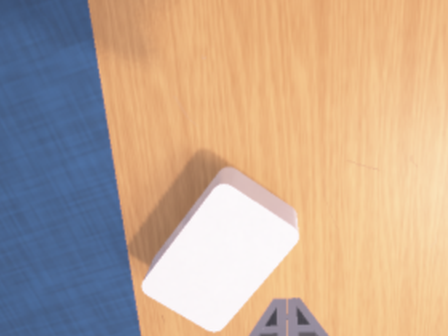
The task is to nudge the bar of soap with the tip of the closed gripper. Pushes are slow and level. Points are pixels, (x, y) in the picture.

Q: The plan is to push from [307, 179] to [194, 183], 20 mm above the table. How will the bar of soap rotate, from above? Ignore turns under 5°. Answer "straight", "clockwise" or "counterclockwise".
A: counterclockwise
